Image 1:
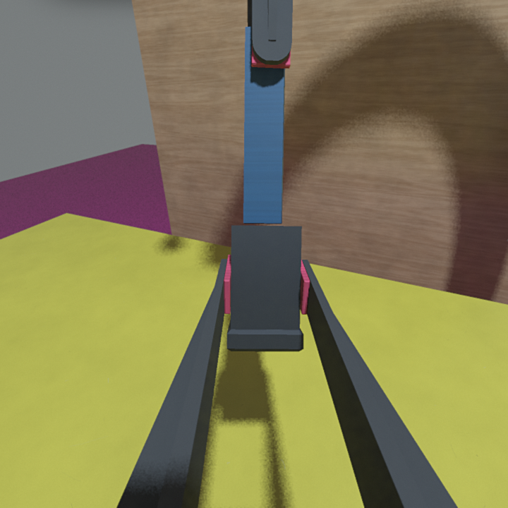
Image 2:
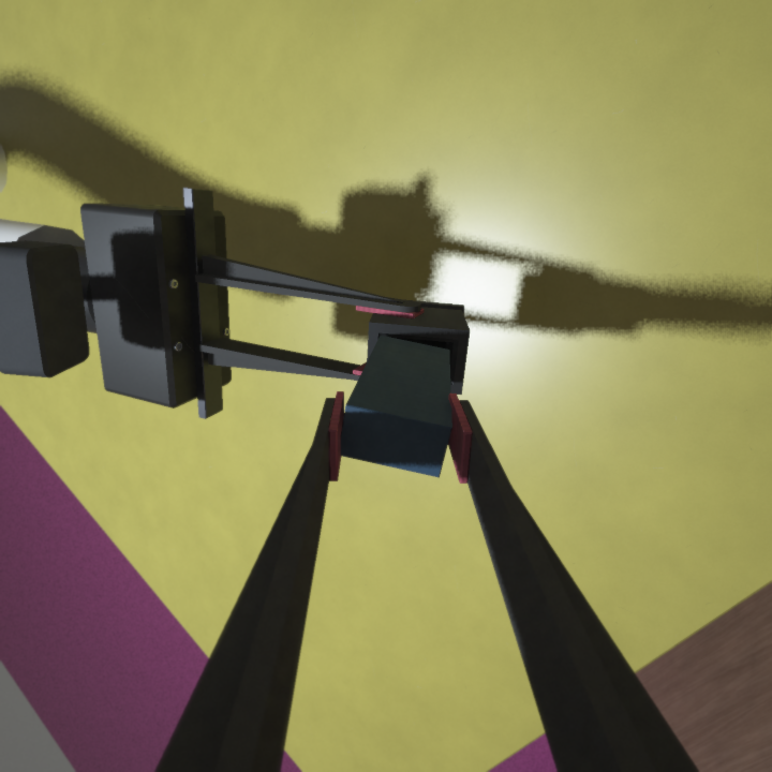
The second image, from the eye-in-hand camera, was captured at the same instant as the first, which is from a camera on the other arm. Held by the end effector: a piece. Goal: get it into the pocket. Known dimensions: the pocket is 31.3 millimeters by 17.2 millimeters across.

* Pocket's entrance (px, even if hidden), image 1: (264, 227)
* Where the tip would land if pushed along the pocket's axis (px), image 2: (411, 358)
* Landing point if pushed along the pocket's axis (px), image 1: (264, 227)
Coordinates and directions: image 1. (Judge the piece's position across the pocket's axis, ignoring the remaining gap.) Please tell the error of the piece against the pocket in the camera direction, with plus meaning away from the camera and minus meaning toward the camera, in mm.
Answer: -2.3 mm
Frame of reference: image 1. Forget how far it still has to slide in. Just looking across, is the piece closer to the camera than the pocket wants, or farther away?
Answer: closer
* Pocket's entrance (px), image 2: (416, 359)
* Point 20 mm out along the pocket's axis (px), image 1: (264, 186)
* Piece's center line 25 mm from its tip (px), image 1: (265, 171)
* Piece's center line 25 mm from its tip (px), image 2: (407, 378)
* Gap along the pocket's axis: 1.8 mm
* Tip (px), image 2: (411, 359)
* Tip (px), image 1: (264, 223)
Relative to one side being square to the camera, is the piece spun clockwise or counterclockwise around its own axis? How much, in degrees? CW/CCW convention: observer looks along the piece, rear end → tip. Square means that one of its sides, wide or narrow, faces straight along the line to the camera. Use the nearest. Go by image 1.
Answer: 4 deg clockwise
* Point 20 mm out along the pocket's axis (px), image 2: (416, 373)
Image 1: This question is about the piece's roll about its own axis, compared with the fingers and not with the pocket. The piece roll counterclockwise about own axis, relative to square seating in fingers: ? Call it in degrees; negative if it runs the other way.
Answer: -9
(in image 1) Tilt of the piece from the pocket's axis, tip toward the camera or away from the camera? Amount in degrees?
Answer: 3 deg away
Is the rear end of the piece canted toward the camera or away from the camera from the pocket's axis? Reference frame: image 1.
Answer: Toward
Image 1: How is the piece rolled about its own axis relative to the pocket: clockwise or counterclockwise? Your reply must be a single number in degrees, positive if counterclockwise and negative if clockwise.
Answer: -7
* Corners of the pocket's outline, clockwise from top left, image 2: (382, 337), (453, 343), (449, 380), (380, 374)
